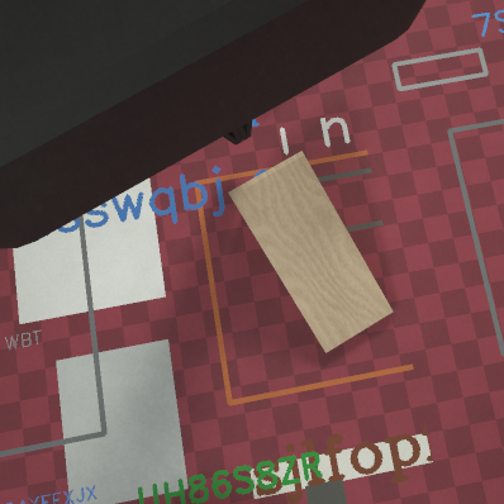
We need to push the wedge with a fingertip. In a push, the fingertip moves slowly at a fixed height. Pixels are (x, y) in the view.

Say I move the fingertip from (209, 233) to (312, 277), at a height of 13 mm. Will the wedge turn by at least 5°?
Yes.
